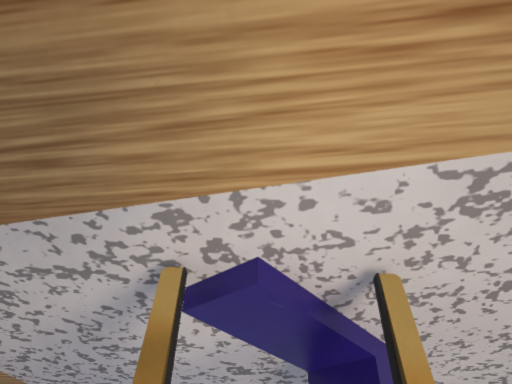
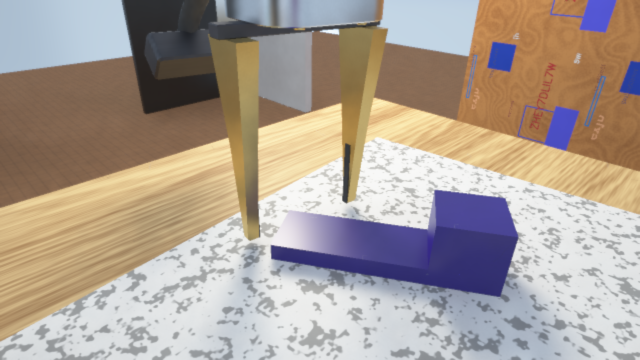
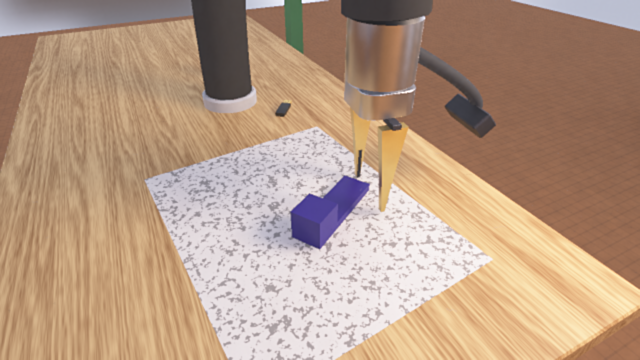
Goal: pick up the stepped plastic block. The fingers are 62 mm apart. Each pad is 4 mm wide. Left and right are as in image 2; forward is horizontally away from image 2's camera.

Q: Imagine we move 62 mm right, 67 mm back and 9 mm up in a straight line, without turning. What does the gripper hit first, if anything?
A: The stepped plastic block
